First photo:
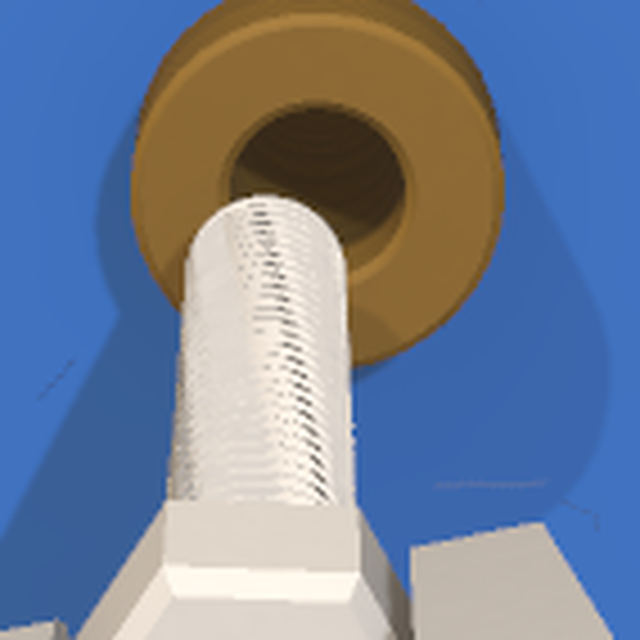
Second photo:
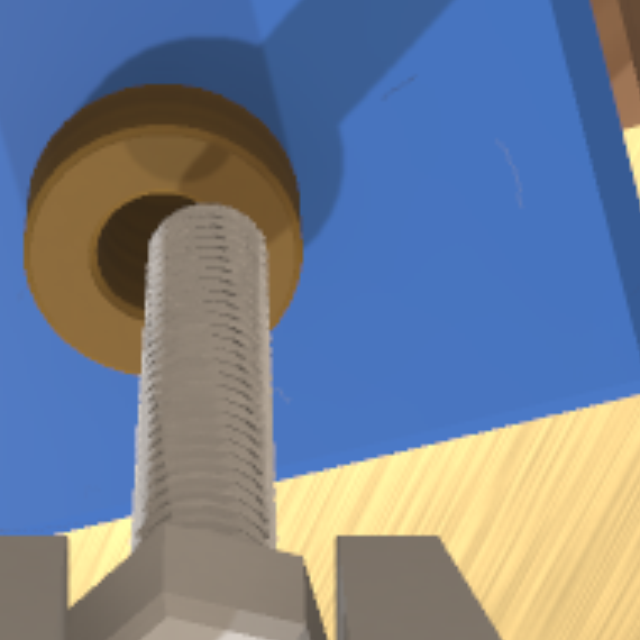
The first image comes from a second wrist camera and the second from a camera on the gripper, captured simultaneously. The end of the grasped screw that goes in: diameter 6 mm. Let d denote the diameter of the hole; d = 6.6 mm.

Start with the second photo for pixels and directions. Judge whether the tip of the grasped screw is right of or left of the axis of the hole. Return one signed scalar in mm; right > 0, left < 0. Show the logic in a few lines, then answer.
Tip at (207, 255), hole at (162, 256)
Gap along the axis ≈ 2.8 mm
Pushed straight in, it lands at (207, 230)
Its miss has a component of 44.5 px right
Scale that way ≈ 20.13 px/mm
Offset = 44.5 / 20.13 = 2.2 mm
Answer: 2.2
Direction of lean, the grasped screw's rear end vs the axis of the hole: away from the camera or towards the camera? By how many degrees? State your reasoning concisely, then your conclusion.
If it were straight, the grasped screw would be seen about 26° from end-on
It's seen about 26° from end-on
Its rear end leans 26 - 26 = 0°
Answer: 0 degrees
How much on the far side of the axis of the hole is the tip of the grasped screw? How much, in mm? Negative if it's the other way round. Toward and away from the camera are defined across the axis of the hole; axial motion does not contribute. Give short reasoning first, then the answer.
The second photo: tip at (207, 255), hole at (162, 256)
The first photo: tip at (266, 269), hole at (317, 197)
Let g be the gap along the axis, d the offset away from the second photo's camera, and s the offset to the right in the second photo
s ≈ 2.2 mm
In the second photo it looks -0.1 mm out along the axis: 0.44 g + 0.9 d - 0.01 s = -0.1
In the first photo it looks 2.7 mm out along the axis: 0.31 g - 0.93 d + 0.2 s = 2.7
Solving: g = 2.9 mm, d = -1.5 mm
Answer: -1.5
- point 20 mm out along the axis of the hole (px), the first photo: (315, 390)
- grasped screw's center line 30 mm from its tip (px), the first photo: (258, 607)
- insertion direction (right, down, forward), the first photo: [0.02, -0.19, 0.98]
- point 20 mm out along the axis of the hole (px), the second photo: (157, 461)
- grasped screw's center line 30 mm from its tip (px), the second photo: (203, 593)
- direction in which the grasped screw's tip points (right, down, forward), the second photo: [0.01, -0.32, 0.95]
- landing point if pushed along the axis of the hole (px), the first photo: (267, 245)
